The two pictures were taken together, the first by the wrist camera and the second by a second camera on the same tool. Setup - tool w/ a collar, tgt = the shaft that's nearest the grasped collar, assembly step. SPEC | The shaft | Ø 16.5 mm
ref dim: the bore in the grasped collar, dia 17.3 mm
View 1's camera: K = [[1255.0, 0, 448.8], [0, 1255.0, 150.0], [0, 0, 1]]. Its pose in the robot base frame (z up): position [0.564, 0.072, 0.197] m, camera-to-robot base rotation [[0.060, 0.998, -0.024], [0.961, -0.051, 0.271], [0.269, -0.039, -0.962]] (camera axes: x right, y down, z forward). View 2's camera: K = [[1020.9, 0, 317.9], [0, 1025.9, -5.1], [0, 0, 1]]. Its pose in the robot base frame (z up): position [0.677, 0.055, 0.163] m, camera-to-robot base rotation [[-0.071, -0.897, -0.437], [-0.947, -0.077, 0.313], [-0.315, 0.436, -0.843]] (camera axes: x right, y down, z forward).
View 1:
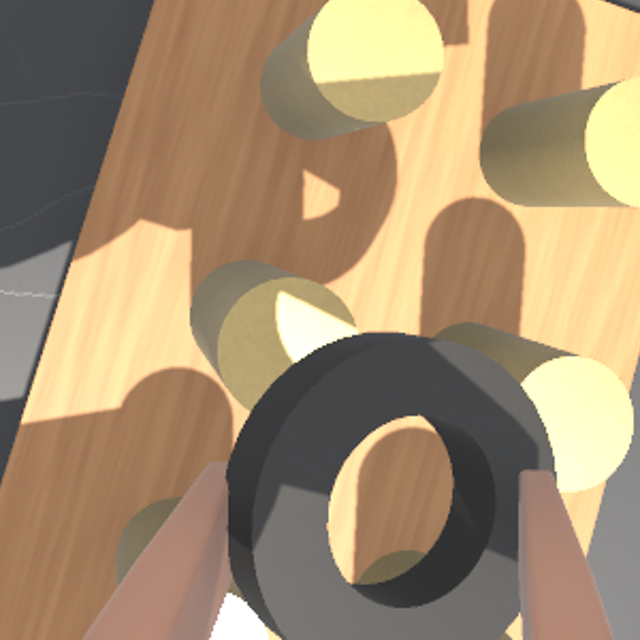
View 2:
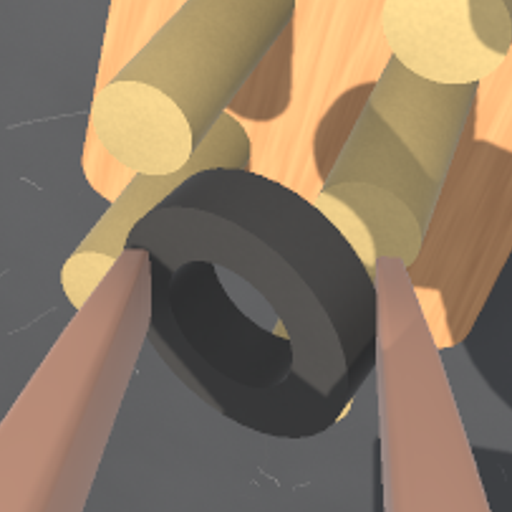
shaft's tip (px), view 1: [289, 349]
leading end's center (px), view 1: [375, 493]
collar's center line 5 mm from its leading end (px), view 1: [398, 503]
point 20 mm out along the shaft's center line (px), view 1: [318, 371]
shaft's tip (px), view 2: [365, 229]
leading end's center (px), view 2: [269, 280]
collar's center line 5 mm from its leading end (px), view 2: [245, 306]
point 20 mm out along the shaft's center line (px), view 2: [321, 328]
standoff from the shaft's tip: 25.1 mm
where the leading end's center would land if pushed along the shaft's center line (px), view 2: [333, 159]
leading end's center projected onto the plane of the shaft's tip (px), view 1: [329, 444]
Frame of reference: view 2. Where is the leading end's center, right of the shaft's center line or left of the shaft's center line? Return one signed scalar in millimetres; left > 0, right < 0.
8.3
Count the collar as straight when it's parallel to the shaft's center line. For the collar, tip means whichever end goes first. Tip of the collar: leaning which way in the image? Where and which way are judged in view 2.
Right
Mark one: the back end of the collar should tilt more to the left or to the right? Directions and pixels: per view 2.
right
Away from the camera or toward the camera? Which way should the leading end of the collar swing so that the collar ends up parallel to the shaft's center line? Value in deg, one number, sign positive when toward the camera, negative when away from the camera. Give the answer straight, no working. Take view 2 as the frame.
-5.2
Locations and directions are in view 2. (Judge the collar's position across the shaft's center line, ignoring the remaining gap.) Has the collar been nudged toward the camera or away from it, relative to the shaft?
Toward it
